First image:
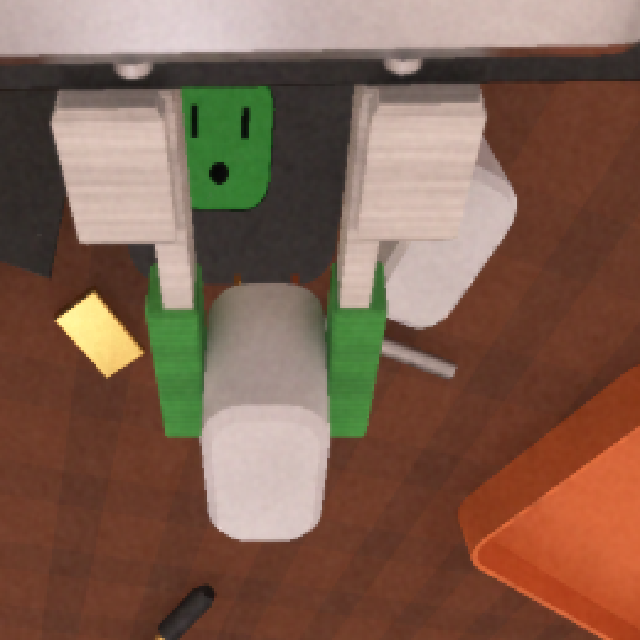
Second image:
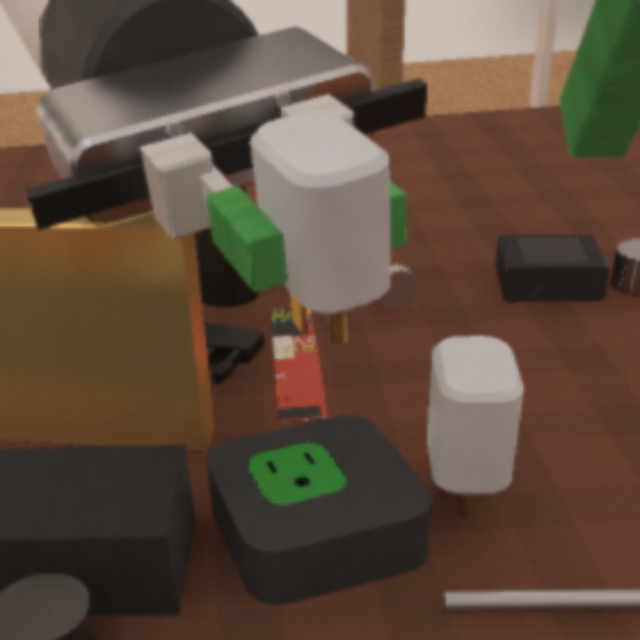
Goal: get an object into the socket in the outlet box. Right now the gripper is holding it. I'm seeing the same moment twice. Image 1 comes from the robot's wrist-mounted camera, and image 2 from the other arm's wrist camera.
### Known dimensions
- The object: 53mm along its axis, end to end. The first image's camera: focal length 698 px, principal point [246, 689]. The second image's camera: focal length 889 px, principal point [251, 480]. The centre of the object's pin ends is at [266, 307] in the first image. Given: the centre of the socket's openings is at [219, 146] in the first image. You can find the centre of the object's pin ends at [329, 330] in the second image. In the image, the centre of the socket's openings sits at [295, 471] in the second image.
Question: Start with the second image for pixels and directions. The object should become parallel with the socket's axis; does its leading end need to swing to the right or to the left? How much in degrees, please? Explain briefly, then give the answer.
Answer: Leading end at [329, 330]
50 mm back along its center line: [317, 152]
If it were straight, that would be at [327, 141]
The difference has a component of 10.2 px to the left
At about 4.24 px/mm, that's 10.2 / 4.24 = 2.4 mm
Its back end leans asin(2.4 / 50) = 3° that way, so its leading end points to the right
Final answer: 3° left

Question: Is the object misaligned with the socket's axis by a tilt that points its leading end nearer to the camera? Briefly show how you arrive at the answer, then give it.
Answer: If it were straight, the object would be seen about 63° from end-on
It's seen about 55° from end-on
Its back end leans 63 - 55 = 8° nearer to the camera, so its leading end points further from the camera
Final answer: No

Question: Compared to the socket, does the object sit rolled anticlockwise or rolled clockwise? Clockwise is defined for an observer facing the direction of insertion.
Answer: Anticlockwise

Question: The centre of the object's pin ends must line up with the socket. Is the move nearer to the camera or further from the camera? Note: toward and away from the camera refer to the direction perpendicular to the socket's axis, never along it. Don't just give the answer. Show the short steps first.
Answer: The second image: leading end at [329, 330], socket at [295, 471]
The first image: leading end at [266, 307], socket at [219, 146]
Let g be the gap along the axis, d the offset away from the second image's camera, and s the offset to the right in the second image
s ≈ 10.9 mm
In the second image it looks 38.0 mm out along the axis: 0.81 g + 0.59 d - 0.01 s = 38.0
In the first image it looks 30.4 mm out along the axis: 0.36 g - 0.81 d + 0.46 s = 30.4
Solving: g = 52.8 mm, d = -7.9 mm
Final answer: Further
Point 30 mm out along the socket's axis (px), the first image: [227, 205]
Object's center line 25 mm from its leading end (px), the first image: [265, 386]
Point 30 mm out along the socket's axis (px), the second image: [292, 389]
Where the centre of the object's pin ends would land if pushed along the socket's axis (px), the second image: [331, 484]
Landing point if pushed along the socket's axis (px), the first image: [247, 195]
